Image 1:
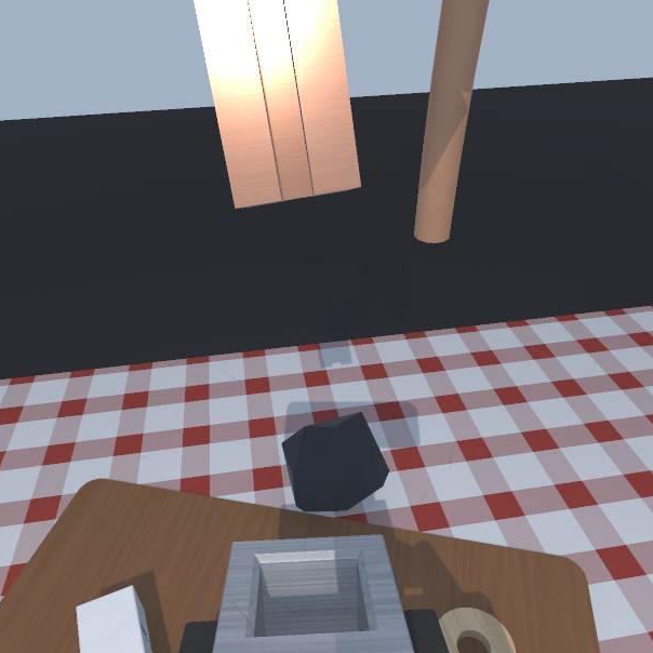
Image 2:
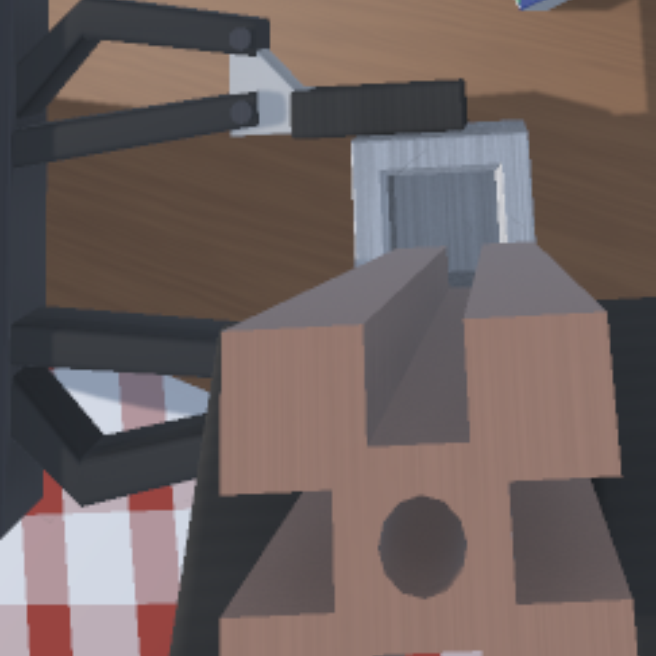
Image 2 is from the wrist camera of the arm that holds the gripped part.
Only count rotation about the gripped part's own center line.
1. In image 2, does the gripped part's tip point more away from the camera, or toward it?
away

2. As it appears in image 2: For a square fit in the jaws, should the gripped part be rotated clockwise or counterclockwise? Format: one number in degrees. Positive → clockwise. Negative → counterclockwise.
0
